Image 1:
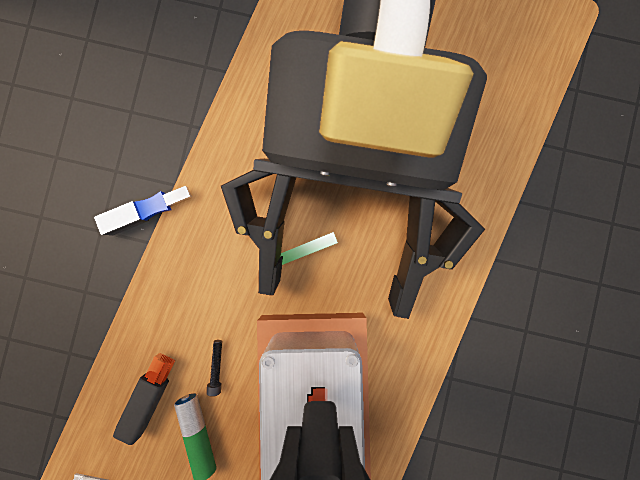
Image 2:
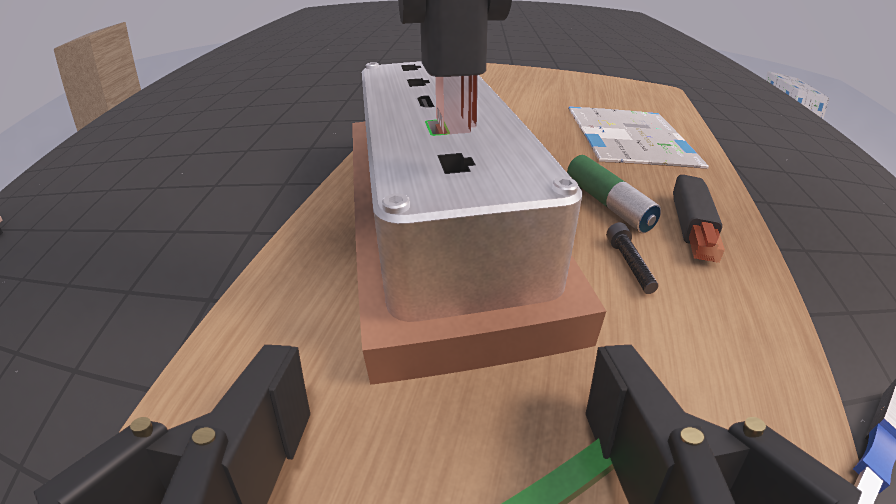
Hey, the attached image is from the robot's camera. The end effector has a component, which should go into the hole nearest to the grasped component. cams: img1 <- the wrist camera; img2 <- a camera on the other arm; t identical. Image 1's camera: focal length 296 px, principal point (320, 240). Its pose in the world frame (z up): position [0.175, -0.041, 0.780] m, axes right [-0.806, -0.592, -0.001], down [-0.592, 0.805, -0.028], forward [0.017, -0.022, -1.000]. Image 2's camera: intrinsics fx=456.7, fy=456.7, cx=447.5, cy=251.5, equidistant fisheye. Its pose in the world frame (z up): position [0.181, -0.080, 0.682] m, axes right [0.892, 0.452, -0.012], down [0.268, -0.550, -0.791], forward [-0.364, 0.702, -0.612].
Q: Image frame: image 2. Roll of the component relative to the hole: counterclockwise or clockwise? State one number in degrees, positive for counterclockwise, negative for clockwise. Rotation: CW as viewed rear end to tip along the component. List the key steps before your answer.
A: Across its tip, its midline runs from (435, 126) to (470, 124)
Matched to the hole, that would run from (435, 126) to (470, 124)
So it's rolled about 0°
So: 0
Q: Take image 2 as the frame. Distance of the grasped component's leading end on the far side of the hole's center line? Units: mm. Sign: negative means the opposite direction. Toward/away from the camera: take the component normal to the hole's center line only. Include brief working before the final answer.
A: Image 2: tip at (452, 125), hole at (453, 162)
Image 1: tip at (320, 400), hole at (318, 399)
Let g be the gap along the axis, d the offset away from image 2's camera, and s the offset to the right in image 2
s ≈ -0.1 mm
In image 2 it looks 9.5 mm out along the axis: 0.89 g + 0.45 d = 9.5
In image 1 it looks 0.8 mm out along the axis: 0.45 g + 0.88 d - 0.14 s = 0.8
Solving: g = 13.8 mm, d = -6.2 mm
So: -6.2
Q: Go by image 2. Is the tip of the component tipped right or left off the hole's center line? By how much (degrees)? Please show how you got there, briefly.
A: Tip at (452, 125)
20 mm back along its center line: (452, 48)
If it were straight, that would be at (452, 48)
The difference has a component of 0.5 px right
At about 4.28 px/mm, that's 0.5 / 4.28 = 0.1 mm
Its rear end leans asin(0.1 / 20) = 0° that way
So: 0°
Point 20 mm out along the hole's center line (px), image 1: (317, 421)
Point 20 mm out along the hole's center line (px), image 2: (453, 94)
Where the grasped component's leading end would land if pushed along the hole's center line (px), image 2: (453, 173)
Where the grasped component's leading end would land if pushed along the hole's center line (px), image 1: (320, 387)
